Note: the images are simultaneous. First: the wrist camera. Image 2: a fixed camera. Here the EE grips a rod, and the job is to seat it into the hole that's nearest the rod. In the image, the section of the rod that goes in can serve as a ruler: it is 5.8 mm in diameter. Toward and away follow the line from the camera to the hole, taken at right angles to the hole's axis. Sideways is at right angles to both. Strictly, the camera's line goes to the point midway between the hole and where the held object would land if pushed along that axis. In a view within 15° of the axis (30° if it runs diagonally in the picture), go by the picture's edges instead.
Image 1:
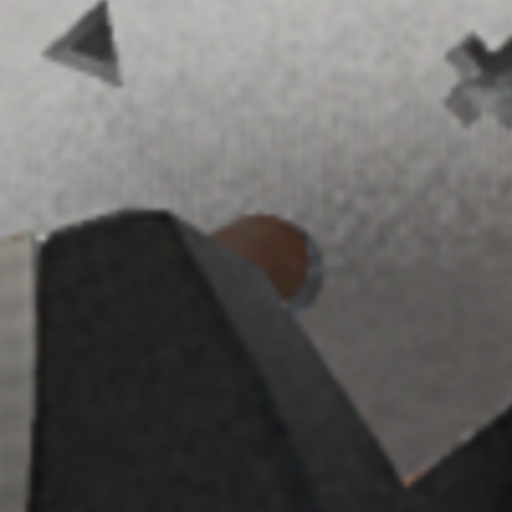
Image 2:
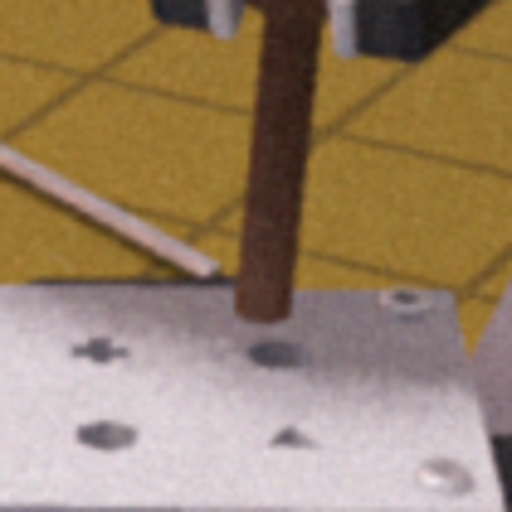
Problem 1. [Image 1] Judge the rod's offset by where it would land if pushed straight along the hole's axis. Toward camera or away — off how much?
2.0 mm toward the camera.

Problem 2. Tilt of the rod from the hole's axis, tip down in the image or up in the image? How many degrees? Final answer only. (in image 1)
0°

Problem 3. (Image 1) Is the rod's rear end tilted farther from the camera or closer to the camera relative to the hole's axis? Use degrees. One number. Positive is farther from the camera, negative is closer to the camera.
1

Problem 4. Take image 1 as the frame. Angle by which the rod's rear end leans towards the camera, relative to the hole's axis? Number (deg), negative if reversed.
-1

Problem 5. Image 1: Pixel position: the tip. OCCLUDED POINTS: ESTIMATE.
(261, 260)

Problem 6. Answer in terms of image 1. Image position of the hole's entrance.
(271, 270)

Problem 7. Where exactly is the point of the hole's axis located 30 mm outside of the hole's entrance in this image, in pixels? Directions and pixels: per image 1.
(48, 385)

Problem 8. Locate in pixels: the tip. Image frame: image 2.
(262, 311)

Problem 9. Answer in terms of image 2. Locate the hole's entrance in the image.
(279, 354)

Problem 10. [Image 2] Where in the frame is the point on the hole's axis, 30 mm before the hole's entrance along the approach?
(305, 84)

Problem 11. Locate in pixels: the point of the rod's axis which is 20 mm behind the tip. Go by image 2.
(281, 130)

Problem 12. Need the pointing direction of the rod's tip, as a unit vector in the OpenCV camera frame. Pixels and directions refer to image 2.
[0.02, 0.83, 0.56]

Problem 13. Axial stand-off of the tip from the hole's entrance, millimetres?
5.2 mm

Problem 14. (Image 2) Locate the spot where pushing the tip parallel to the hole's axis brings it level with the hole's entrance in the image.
(257, 356)

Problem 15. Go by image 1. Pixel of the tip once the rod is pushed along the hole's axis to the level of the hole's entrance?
(292, 244)
